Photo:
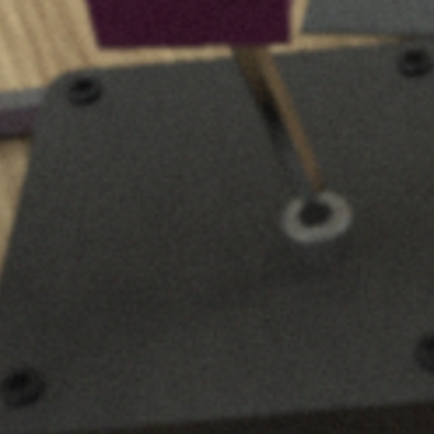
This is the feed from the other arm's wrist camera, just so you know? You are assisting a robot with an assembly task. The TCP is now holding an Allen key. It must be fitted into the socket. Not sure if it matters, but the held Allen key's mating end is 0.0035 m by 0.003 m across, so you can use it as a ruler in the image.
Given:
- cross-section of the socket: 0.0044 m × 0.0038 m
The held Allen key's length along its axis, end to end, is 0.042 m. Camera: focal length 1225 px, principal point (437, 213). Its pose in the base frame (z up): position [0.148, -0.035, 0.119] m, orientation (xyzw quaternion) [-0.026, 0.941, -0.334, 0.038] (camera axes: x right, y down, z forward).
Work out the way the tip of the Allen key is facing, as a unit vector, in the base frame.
[-0.17, 0.06, -0.98]
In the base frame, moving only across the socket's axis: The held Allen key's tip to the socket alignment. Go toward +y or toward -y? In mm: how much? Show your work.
Move to the right ≈ 0.1 mm, along [-0.96, -0.28, -0.01]
Move further from the camera ≈ 0.3 mm, along [0.28, -0.96, -0.08]
y: 0.1 × -0.28 + 0.3 × -0.96 = -0.3 mm
Answer: 0.3 mm -y
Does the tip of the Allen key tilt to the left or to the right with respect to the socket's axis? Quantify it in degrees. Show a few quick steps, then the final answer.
Tip at (311, 193)
10 mm back along its center line: (281, 124)
If it were straight, that would be at (297, 122)
The difference has a component of 16.0 px to the left
At about 10.07 px/mm, that's 16.0 / 10.07 = 1.6 mm
Its rear end leans asin(1.6 / 10) = 9° that way, so its tip points to the right
Answer: 9° right
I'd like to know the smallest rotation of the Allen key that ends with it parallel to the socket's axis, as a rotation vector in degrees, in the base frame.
[1, -9, -1]
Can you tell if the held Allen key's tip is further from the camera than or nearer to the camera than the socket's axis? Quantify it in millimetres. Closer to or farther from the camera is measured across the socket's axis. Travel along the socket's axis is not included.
0.3 mm nearer
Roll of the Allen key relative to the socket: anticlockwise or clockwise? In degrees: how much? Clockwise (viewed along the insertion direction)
Can't tell exactly from this view: probably between 31° clockwise and 5° anticlockwise. I'd look again from closer, or from another side.
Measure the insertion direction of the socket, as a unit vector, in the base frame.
[-0.01, 0.08, -1.00]
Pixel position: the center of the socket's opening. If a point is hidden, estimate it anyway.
(315, 213)
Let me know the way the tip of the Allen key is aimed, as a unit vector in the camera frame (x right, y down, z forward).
[0.22, 0.67, 0.71]
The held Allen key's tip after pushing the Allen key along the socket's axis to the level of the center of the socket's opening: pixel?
(315, 215)
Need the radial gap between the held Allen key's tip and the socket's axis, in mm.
0.3
